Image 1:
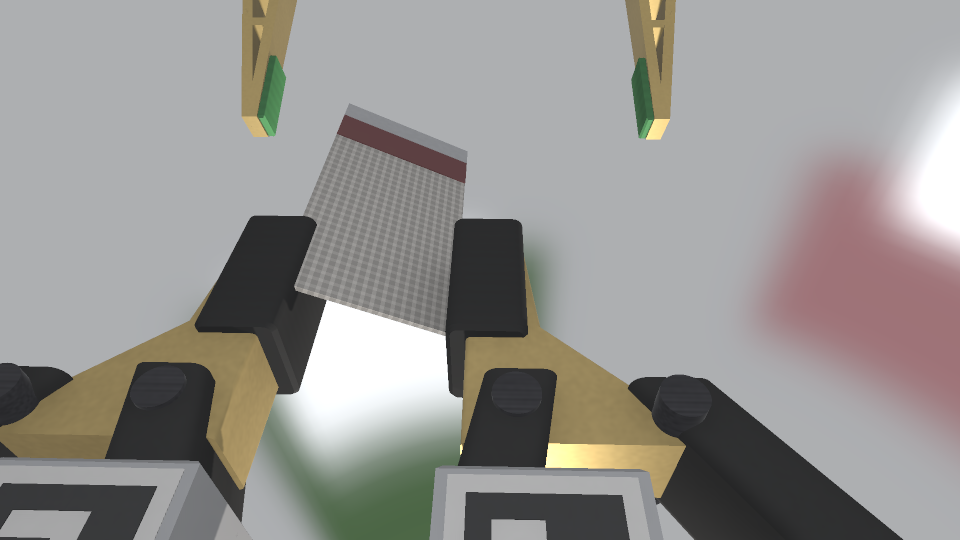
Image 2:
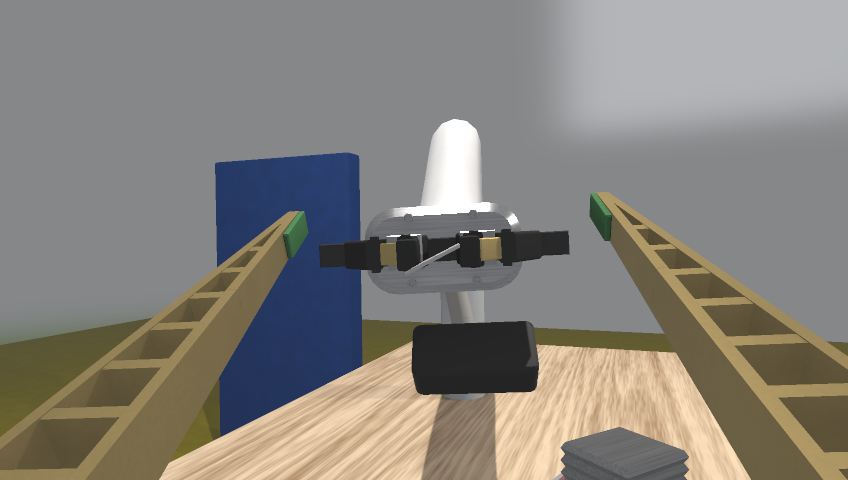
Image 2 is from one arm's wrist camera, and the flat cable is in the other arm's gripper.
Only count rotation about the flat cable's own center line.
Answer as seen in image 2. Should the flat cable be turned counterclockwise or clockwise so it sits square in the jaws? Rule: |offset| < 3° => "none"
clockwise
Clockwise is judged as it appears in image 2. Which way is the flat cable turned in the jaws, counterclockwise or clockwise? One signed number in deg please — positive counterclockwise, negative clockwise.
24
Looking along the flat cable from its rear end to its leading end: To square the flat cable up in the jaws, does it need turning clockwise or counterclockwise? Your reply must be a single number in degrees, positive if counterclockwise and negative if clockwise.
24
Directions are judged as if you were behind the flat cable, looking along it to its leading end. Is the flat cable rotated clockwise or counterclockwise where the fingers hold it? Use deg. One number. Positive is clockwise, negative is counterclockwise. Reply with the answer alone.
24
